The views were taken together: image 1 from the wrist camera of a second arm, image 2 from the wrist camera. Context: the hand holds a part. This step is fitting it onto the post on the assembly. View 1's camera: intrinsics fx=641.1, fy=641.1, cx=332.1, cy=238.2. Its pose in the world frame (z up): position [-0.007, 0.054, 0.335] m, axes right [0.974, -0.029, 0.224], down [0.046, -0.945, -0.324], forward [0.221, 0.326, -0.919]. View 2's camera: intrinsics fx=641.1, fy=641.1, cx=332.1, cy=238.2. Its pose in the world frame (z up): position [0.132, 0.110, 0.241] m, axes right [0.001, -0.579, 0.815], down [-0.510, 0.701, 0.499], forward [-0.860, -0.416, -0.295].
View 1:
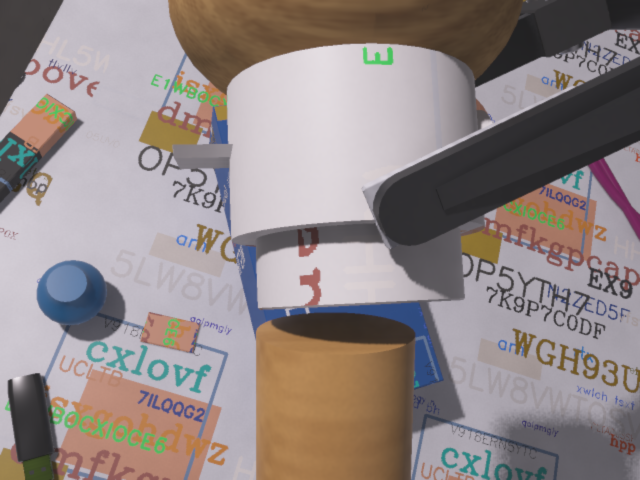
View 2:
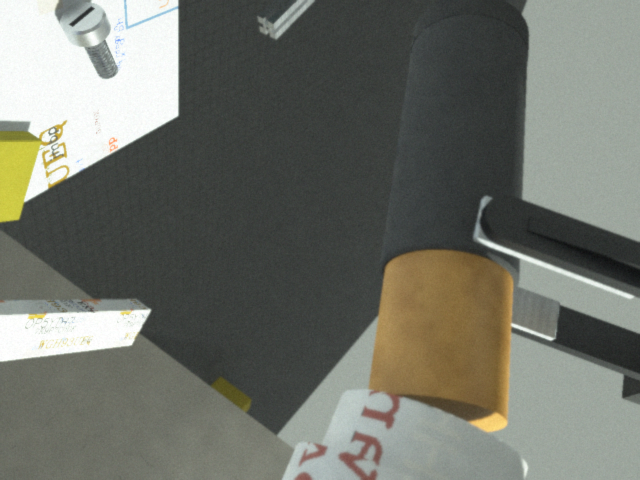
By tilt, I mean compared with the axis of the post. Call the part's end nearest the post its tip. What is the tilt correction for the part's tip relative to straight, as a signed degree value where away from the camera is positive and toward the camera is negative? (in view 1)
+12.7°
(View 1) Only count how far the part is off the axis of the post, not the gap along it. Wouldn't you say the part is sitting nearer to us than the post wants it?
No
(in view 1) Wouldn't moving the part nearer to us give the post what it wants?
Yes
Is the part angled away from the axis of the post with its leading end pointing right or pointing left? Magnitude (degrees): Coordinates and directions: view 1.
4.0 degrees right
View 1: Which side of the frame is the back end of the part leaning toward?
Left
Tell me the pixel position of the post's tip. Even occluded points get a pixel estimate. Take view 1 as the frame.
(335,330)
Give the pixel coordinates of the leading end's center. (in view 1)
(360,304)
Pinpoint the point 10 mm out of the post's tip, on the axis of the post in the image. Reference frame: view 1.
(336,268)
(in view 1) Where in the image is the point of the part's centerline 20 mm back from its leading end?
(354,181)
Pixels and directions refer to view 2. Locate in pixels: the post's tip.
(435,414)
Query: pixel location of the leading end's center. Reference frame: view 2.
(431,431)
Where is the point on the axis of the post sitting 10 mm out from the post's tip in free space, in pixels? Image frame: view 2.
(429,473)
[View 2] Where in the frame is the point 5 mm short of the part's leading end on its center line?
(421,459)
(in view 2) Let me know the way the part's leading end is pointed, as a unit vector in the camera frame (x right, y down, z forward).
[0.39, -0.83, 0.41]
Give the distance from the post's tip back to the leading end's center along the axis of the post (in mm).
3.8
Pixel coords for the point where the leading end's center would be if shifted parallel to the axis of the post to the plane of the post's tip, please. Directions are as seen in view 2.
(433,408)
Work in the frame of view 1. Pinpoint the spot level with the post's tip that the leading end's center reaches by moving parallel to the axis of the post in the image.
(360,328)
